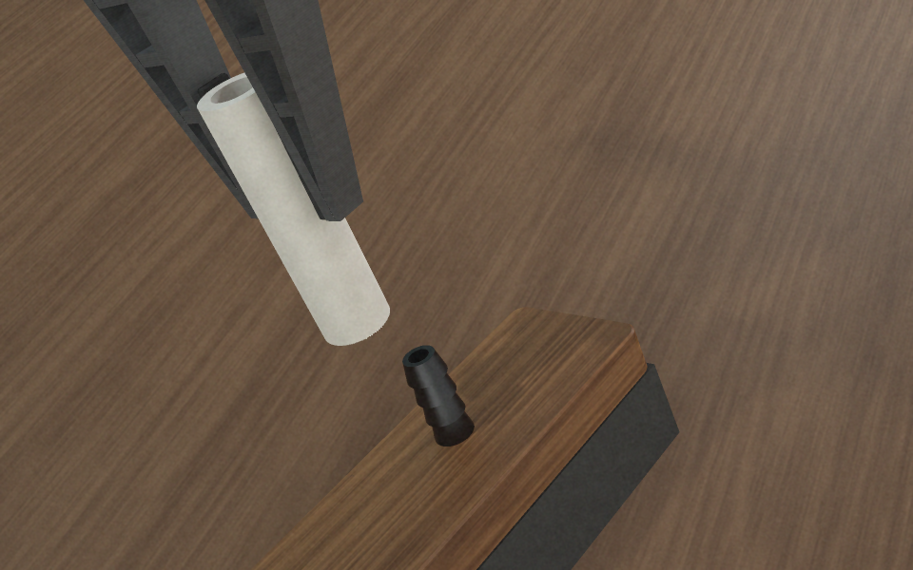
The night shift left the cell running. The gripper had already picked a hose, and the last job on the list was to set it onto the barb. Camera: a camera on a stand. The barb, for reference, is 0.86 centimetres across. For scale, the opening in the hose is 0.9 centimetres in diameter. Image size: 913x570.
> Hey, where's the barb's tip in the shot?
(418, 355)

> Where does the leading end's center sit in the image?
(357, 323)

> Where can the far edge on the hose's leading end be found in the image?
(350, 306)

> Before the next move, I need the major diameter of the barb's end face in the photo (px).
34 px

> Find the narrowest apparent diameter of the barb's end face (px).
17 px

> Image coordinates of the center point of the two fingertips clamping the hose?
(305, 210)

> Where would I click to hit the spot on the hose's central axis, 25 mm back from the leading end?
(302, 219)

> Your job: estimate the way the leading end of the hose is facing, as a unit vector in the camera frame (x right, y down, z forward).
[0.35, 0.78, 0.52]

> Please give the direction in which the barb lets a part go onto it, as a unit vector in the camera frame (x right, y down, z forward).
[0.35, 0.81, 0.47]

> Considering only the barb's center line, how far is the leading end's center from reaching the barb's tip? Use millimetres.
8.8 mm

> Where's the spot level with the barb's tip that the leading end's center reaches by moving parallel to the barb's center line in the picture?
(375, 358)

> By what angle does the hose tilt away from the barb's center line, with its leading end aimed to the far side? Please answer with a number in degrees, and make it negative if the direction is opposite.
3

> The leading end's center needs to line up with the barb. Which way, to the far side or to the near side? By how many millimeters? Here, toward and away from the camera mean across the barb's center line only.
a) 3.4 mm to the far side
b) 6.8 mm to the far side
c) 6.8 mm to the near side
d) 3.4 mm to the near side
c

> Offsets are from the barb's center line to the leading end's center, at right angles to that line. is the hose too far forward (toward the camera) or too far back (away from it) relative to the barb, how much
too far back, 6.8 mm

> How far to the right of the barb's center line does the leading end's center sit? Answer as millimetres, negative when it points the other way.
-7.9

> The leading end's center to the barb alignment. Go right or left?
right

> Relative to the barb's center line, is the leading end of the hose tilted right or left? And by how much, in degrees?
right, 1°

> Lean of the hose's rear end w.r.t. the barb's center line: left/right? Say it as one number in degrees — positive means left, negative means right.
1
